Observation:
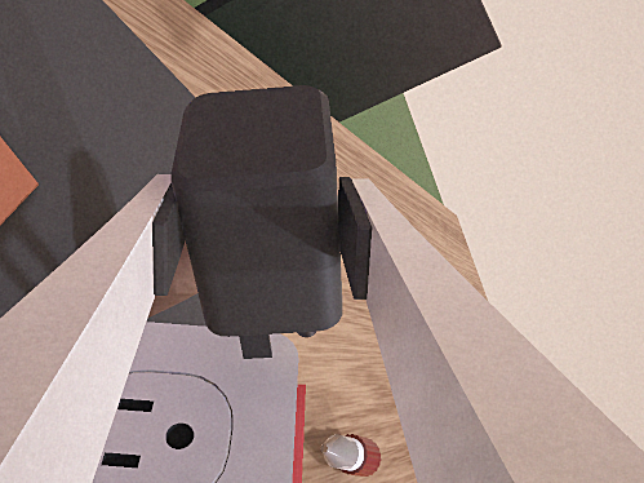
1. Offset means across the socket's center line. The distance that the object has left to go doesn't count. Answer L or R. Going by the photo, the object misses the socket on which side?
R

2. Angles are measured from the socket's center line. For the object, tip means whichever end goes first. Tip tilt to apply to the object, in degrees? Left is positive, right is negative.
+7°

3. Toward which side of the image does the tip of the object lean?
Right

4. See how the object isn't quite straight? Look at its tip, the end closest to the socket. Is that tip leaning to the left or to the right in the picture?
Right

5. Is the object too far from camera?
Yes

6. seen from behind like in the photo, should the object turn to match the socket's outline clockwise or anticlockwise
clockwise
